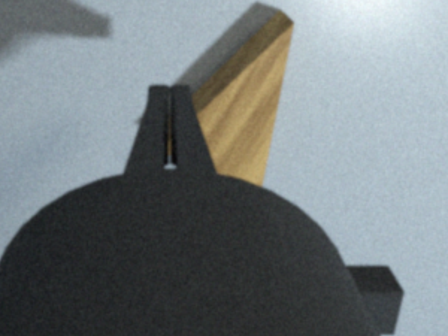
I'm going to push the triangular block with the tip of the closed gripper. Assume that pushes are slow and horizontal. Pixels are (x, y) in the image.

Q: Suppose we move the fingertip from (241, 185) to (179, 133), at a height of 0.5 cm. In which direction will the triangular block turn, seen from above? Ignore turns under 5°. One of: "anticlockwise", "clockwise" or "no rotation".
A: clockwise
